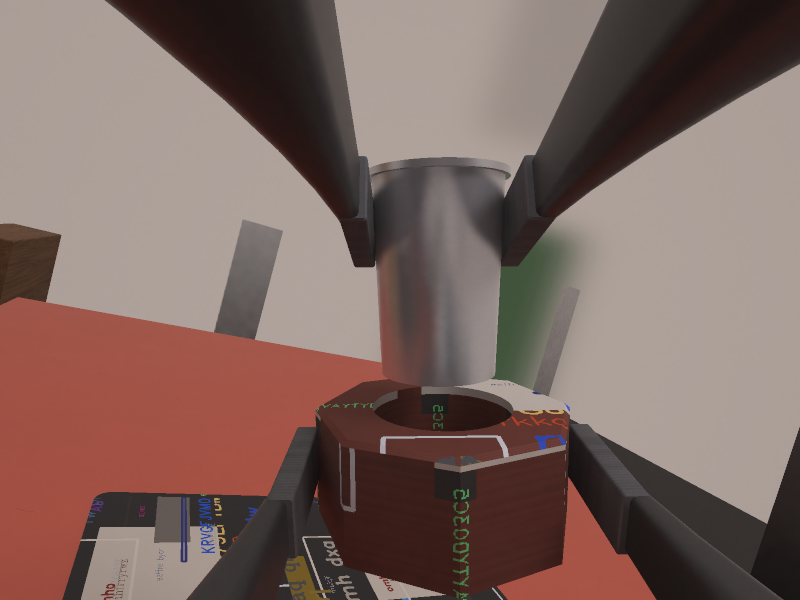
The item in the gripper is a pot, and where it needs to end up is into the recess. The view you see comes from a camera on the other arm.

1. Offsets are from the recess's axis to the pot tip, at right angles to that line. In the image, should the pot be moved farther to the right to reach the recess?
Yes
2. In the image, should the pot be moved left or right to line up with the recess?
Right
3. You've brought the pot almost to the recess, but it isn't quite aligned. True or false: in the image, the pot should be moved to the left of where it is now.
False
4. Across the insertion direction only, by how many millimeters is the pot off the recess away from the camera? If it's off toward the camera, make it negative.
-2.2 mm
